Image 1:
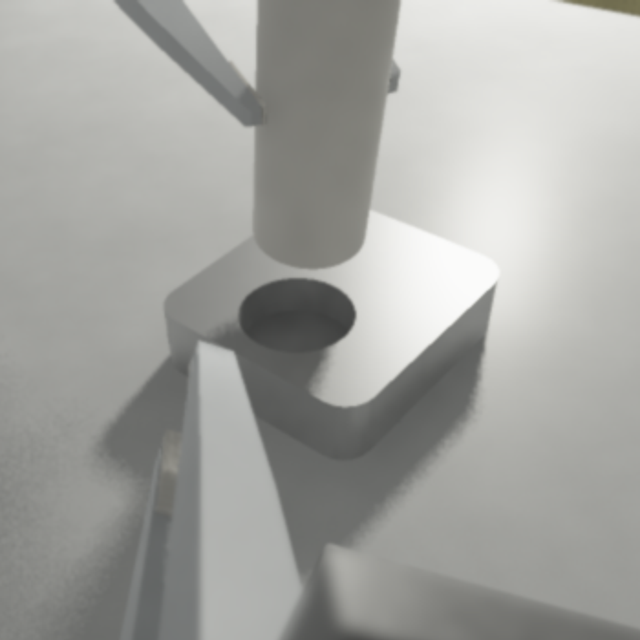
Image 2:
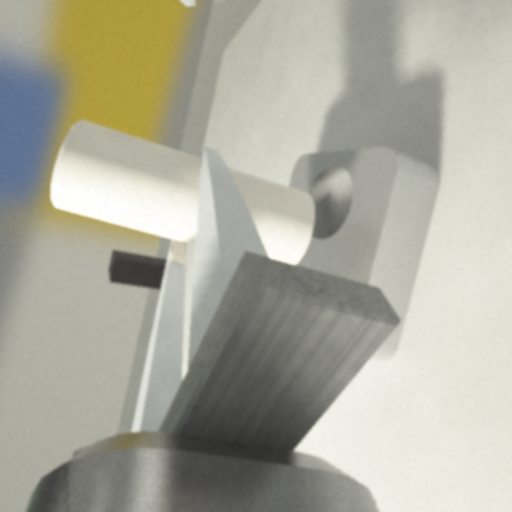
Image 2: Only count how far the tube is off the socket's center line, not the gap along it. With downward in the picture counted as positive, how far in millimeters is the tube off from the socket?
+18 mm
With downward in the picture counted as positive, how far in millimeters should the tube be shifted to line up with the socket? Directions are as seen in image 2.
-18 mm
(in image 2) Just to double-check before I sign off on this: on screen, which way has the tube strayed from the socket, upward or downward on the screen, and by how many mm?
Downward, 18 mm
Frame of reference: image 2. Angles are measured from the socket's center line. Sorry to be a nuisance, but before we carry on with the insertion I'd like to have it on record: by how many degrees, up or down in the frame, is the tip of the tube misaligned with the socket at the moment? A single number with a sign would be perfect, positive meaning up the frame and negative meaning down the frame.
-3°
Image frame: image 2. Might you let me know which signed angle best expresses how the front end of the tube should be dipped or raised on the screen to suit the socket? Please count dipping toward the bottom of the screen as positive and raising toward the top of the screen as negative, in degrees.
-3°
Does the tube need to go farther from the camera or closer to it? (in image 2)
Farther from the camera, by 9 mm.
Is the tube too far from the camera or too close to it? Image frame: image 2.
Too close to the camera, by 9 mm.
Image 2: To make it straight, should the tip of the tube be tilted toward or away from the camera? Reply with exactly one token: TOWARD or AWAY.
AWAY
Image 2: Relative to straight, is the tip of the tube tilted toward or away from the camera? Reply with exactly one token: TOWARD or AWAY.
TOWARD
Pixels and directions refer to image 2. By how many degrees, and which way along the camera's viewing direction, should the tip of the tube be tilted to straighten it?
7° away from the camera
